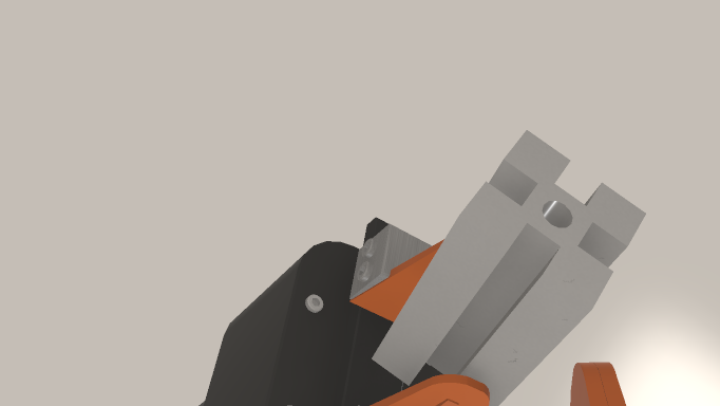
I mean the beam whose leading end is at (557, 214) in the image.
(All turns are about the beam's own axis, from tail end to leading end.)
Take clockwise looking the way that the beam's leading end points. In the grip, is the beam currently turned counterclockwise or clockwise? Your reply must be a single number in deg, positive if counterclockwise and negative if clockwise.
24.3
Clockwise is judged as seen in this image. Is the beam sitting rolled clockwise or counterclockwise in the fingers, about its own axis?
clockwise
